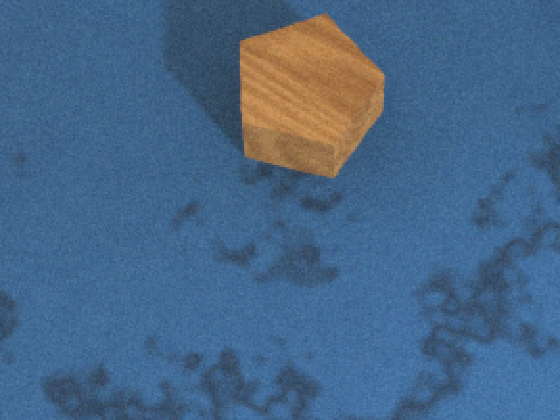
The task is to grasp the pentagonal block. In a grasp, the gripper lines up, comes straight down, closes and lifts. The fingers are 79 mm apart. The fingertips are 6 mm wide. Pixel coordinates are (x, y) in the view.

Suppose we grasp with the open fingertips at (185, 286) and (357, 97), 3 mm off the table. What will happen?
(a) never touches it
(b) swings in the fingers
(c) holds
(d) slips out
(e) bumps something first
e
